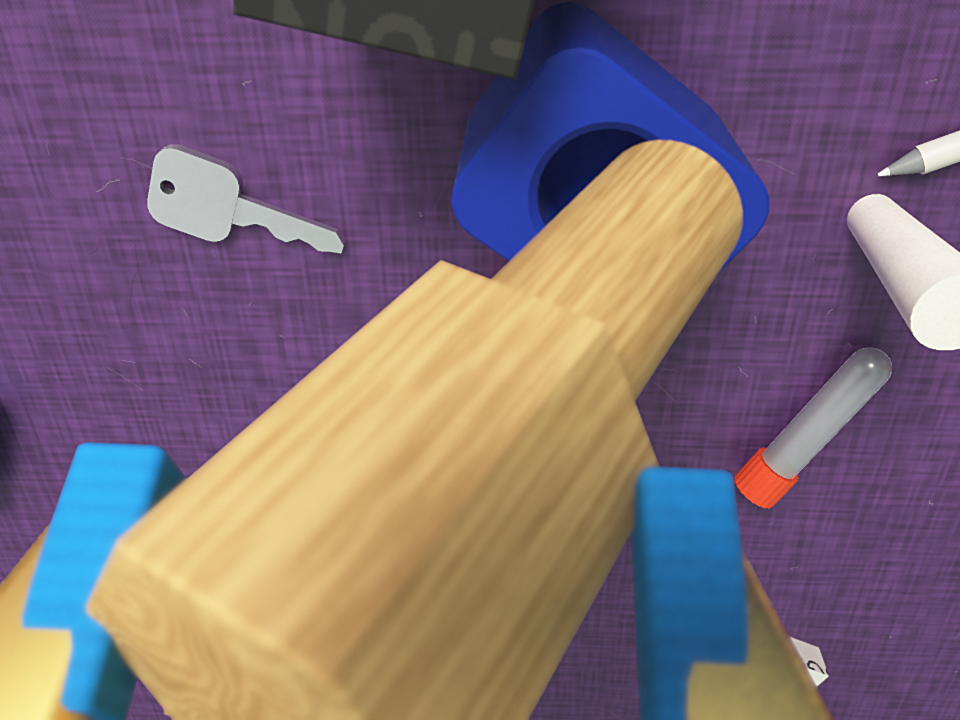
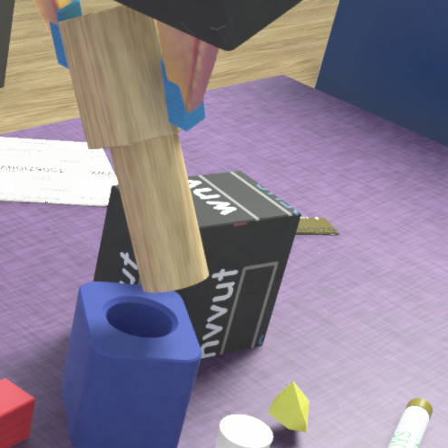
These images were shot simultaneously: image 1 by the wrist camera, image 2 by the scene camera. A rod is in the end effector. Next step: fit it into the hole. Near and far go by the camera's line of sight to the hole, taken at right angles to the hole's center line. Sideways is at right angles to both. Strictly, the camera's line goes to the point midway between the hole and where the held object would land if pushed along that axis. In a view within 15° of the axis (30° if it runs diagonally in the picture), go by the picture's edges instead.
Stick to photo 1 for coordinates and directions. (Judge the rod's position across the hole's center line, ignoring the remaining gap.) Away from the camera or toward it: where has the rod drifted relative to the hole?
Toward it
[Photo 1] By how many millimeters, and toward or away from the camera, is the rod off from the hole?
2 mm toward the camera.
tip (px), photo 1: [667, 212]
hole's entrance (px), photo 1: [605, 199]
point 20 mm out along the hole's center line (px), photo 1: [614, 240]
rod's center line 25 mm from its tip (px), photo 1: [611, 280]
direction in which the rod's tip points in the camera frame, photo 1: [0.51, -0.55, 0.67]
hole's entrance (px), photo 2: [140, 316]
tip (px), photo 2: [175, 281]
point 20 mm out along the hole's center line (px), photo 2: [149, 273]
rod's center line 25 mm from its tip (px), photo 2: [161, 220]
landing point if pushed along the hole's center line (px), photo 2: [165, 323]
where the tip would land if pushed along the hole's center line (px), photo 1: [653, 173]
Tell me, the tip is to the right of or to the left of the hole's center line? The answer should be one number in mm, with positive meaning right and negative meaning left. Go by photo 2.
10
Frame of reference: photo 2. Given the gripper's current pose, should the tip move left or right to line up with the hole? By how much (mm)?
10 mm left
